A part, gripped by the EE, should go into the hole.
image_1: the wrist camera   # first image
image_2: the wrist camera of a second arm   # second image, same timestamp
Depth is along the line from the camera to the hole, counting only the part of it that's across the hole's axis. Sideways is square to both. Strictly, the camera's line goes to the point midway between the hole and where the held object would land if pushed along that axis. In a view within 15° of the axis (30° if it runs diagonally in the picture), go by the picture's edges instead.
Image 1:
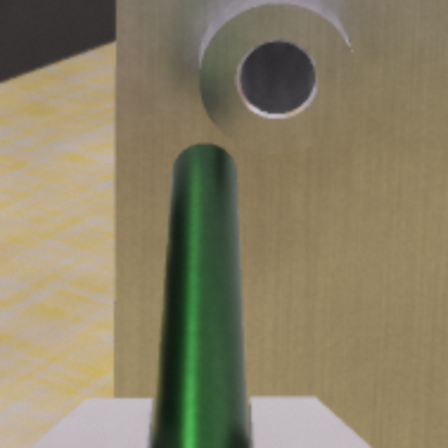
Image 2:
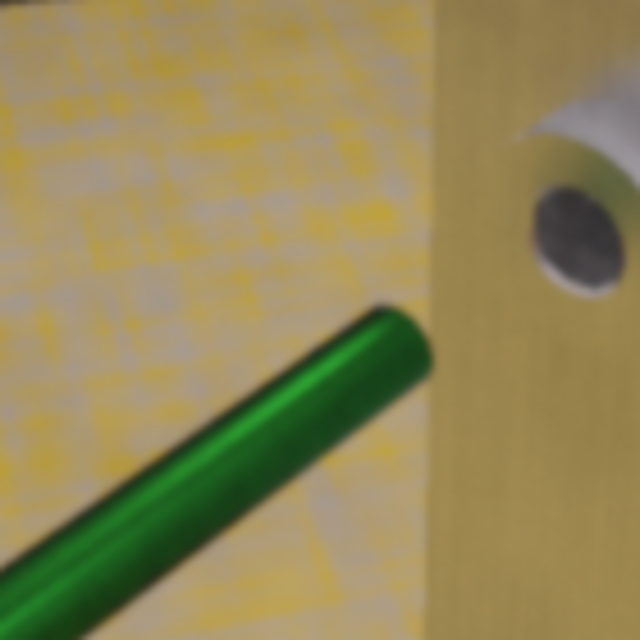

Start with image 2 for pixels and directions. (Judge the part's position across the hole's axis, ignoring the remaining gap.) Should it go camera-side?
Yes.
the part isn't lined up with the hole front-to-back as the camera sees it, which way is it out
back, away from the camera
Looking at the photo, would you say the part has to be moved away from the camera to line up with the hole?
No
